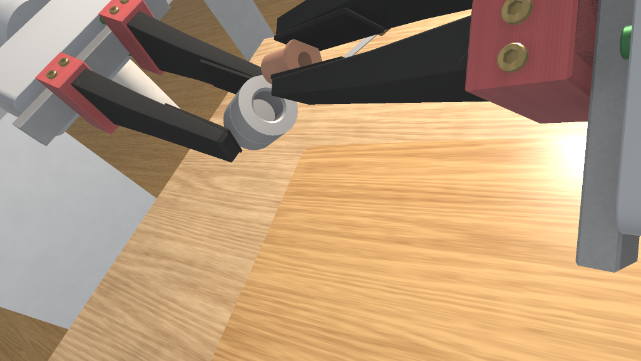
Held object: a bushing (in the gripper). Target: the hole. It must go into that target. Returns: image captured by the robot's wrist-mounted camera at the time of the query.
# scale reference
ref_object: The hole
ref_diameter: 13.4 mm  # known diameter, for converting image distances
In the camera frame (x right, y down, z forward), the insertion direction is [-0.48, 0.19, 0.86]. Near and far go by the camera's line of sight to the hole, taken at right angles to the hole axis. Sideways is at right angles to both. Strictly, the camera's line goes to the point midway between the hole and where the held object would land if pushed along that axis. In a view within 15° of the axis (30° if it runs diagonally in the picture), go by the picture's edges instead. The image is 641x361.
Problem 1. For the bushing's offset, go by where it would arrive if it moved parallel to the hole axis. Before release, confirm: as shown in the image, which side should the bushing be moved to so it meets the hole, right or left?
Right
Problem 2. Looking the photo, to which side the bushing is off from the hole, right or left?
Left
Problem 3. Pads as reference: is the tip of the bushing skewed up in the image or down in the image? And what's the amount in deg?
0.0°
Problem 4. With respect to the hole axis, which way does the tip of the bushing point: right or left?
left
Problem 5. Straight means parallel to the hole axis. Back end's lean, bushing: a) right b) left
a
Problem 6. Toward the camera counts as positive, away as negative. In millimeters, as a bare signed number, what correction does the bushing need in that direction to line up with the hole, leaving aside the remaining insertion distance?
9.2
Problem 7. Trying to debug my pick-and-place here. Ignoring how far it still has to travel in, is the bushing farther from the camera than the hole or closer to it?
Farther
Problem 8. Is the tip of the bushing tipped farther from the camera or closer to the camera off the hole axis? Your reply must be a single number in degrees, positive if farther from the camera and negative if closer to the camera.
2.3
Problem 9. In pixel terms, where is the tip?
(274, 69)
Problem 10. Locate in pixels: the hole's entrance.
(269, 105)
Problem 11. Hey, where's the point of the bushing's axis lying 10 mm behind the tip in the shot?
(289, 65)
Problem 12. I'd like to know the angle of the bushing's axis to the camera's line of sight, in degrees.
36.4
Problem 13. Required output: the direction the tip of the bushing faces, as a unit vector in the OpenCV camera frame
[-0.66, -0.06, 0.74]
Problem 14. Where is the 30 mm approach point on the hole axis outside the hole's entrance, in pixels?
(301, 73)
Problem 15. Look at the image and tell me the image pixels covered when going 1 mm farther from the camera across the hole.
2.1
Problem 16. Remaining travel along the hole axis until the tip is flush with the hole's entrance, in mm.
7.4 mm
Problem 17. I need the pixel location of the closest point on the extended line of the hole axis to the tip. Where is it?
(276, 98)
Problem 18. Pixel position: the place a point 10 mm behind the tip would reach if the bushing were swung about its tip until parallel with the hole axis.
(284, 57)
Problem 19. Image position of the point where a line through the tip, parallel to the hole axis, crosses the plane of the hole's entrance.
(267, 77)
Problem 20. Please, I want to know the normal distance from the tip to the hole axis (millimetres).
12.4
